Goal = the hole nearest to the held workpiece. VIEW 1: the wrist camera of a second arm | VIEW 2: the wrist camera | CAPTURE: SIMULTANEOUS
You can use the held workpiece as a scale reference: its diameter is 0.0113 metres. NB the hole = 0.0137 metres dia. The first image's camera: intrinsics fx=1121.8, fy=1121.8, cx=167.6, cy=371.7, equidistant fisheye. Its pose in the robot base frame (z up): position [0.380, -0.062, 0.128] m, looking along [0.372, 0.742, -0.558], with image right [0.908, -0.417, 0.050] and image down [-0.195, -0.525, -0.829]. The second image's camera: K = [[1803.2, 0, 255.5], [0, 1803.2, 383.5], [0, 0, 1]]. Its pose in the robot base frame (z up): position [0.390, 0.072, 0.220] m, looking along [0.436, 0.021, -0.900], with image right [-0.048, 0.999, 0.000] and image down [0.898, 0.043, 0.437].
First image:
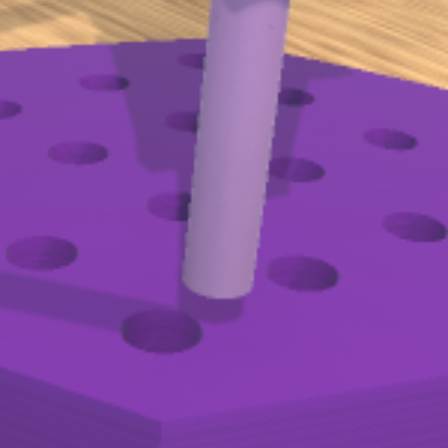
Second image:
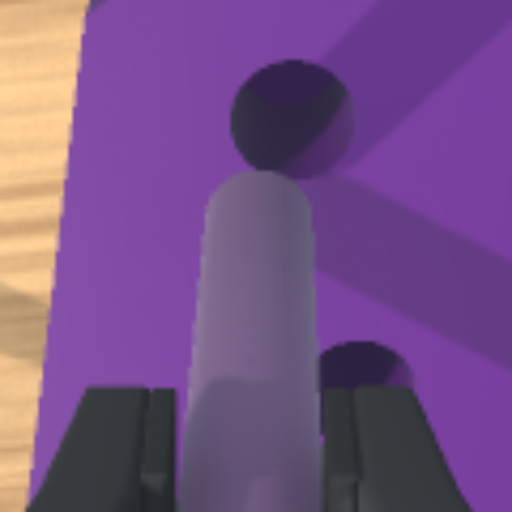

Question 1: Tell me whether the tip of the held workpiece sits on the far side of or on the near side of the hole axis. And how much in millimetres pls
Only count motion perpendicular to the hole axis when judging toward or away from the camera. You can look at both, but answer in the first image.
Far side, 0.7 mm
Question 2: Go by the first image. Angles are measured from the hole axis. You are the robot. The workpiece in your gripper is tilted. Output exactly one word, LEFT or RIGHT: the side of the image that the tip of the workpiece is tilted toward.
LEFT
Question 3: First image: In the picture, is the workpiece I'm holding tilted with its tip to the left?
Yes
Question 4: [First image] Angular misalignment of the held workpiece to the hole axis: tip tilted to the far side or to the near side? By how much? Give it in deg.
0 degrees
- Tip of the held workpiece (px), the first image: x=217, y=281
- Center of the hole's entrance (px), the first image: x=161, y=331
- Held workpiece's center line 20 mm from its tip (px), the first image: x=231, y=167
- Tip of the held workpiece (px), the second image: x=258, y=219
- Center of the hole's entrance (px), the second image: x=292, y=121
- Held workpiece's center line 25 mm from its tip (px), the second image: x=255, y=321
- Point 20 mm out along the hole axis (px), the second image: x=296, y=183
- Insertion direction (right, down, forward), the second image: [0.00, -0.44, 0.90]
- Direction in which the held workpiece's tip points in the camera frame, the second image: [0.01, -0.46, 0.89]
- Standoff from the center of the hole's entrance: 9.8 mm
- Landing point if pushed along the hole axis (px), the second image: x=258, y=188
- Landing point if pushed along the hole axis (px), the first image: x=213, y=332
